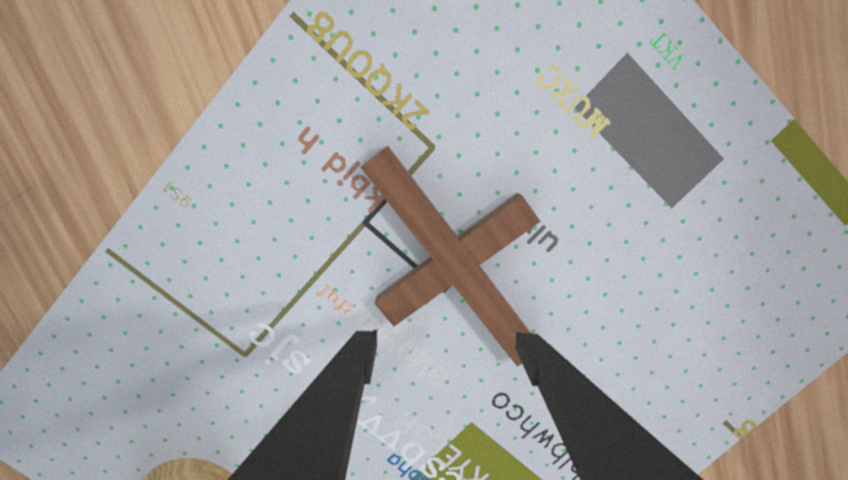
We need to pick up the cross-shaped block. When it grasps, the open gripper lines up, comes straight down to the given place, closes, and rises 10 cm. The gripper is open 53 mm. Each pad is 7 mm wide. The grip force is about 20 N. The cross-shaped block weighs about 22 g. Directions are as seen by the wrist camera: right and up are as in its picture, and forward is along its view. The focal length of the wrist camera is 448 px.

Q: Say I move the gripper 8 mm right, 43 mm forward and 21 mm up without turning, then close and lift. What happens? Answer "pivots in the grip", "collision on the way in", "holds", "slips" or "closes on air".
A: closes on air

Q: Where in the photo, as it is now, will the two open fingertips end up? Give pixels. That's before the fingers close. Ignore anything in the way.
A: (402, 273) and (512, 275)

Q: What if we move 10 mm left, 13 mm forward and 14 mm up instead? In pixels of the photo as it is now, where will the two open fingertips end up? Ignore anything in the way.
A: (356, 297) and (484, 299)

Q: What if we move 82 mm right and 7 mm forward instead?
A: (583, 333) and (714, 335)

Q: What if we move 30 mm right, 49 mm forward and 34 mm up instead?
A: (448, 246) and (555, 248)

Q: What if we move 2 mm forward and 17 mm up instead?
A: (378, 291) and (514, 294)
